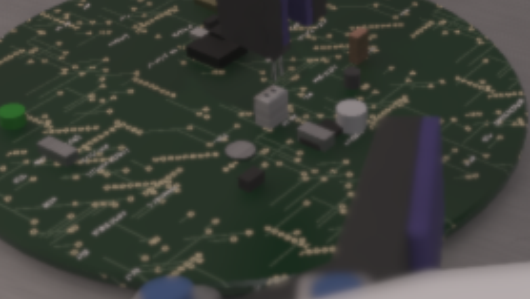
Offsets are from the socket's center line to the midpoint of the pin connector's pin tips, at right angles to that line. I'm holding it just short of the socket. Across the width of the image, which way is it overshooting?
To the right.
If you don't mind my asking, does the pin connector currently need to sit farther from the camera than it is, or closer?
farther
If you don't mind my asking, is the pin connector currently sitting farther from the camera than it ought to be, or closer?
closer
